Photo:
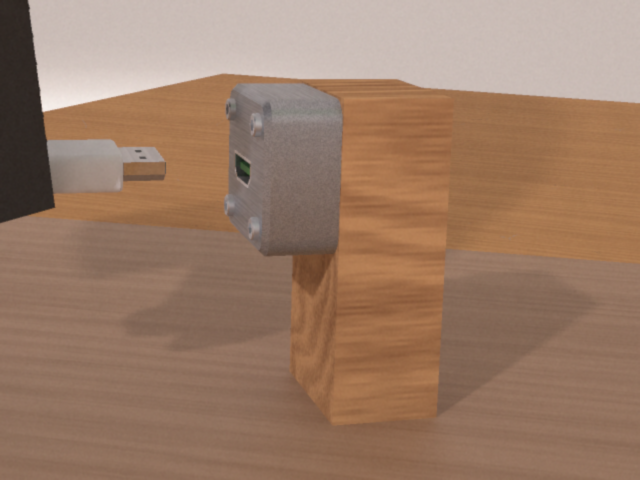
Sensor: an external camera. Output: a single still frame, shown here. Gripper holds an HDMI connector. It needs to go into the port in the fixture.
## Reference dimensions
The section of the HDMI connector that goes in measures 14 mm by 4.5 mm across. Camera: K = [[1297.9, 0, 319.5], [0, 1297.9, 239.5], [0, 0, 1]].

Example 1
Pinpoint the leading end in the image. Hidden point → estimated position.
x=160, y=164
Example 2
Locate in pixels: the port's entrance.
x=242, y=169
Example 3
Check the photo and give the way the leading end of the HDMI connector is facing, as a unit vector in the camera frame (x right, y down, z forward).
[0.96, -0.03, 0.28]
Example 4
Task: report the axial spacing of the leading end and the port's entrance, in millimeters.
16.9
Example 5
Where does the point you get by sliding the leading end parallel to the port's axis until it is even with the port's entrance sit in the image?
x=239, y=163
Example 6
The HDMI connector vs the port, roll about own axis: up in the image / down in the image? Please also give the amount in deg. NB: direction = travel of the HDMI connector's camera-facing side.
3° down
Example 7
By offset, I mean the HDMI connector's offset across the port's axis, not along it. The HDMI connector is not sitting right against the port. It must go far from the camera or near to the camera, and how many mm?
Near to the camera, by 3.1 mm.
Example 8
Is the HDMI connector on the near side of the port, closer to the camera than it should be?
No
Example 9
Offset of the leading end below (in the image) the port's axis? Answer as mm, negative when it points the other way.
-1.4
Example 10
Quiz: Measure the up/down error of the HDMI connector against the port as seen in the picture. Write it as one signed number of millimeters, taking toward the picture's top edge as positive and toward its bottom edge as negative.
+1.4 mm
